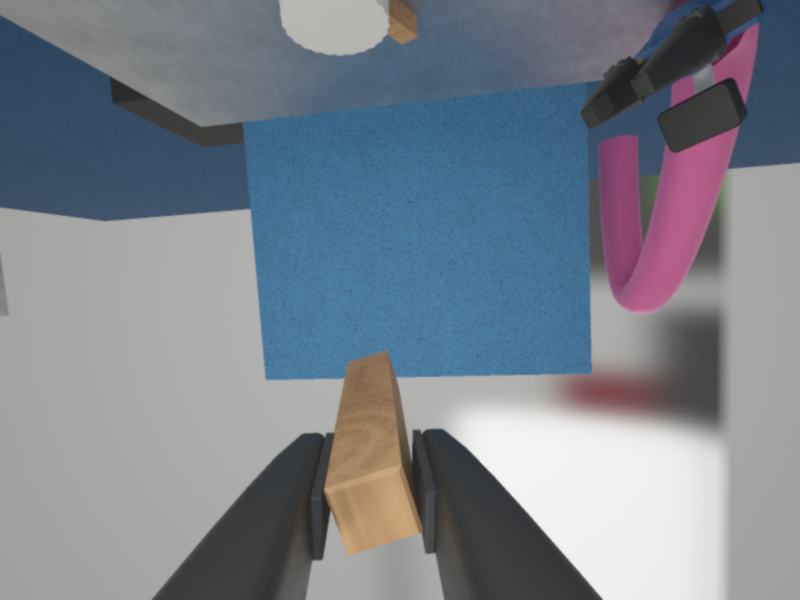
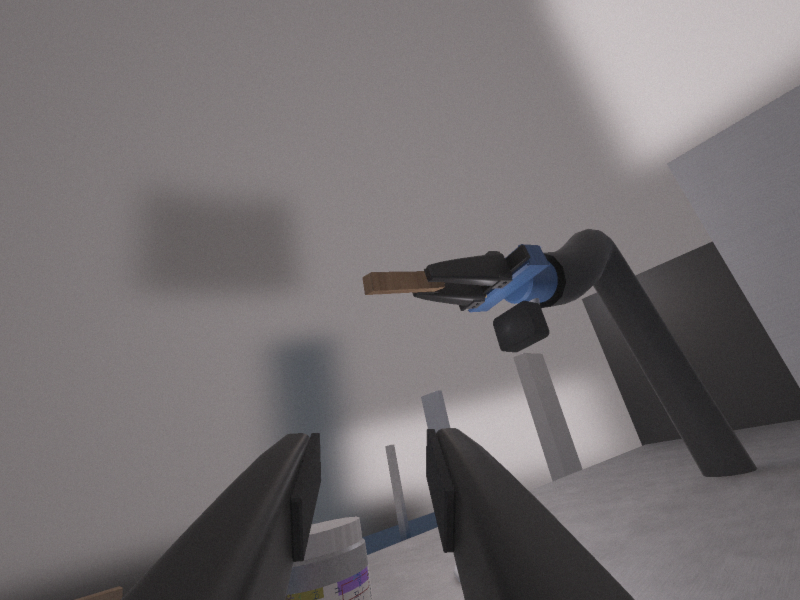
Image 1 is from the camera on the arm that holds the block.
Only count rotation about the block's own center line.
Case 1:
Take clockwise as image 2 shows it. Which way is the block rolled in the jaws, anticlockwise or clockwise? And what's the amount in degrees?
Clockwise, 17 degrees
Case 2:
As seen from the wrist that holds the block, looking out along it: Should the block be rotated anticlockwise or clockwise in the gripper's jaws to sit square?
Clockwise
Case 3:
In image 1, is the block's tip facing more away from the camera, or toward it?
Away
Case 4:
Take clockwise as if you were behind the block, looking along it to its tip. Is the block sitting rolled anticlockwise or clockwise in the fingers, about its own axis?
Anticlockwise
